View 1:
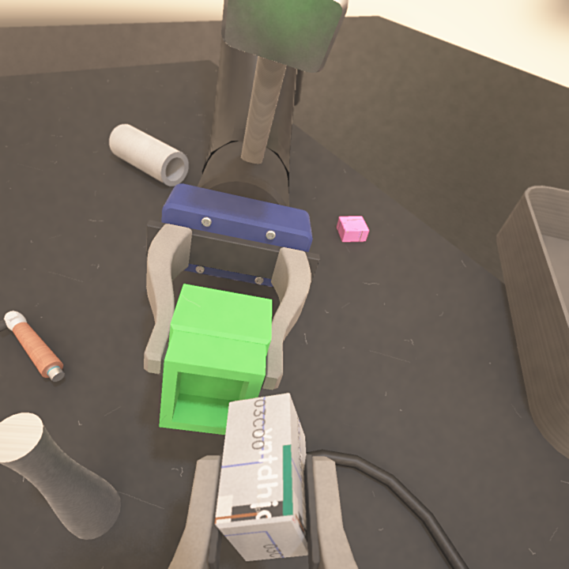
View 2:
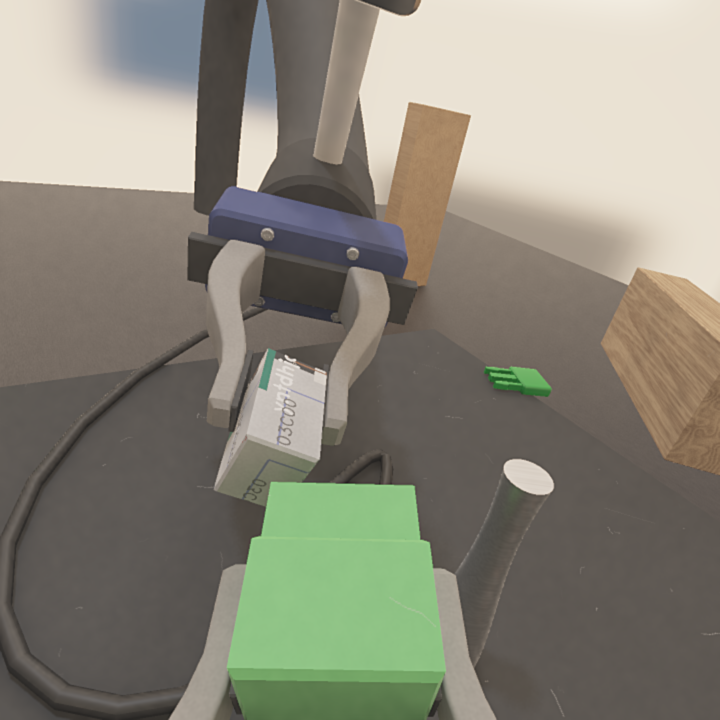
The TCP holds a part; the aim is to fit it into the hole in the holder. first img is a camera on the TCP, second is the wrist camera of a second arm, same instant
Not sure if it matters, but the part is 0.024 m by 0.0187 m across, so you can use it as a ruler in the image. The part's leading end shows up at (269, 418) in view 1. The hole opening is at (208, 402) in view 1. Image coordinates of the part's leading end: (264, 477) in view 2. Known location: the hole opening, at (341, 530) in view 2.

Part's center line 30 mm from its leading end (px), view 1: (267, 522)
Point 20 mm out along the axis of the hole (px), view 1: (198, 459)
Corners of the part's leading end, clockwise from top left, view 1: (232, 401), (287, 393), (302, 433), (252, 440)
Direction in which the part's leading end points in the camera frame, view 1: [-0.01, -0.60, 0.80]
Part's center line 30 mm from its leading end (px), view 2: (280, 395)
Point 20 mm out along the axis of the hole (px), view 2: (343, 466)
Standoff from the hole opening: 8.7 mm
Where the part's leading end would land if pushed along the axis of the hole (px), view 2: (258, 507)
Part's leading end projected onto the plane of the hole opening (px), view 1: (269, 395)
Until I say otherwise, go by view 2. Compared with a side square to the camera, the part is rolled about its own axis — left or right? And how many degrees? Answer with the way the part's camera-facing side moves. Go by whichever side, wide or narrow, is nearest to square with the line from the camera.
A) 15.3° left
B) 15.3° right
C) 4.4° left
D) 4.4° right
B
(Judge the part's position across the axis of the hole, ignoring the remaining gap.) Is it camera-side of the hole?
Yes.
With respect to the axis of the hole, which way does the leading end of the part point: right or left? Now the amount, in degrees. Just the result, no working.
0.0°
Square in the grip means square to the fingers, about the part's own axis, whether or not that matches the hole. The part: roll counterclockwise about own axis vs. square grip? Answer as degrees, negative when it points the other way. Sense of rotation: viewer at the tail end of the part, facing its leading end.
15.2
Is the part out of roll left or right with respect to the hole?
Right
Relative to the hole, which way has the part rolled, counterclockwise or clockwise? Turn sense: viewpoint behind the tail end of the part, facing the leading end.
Counterclockwise
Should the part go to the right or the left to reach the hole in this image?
The right
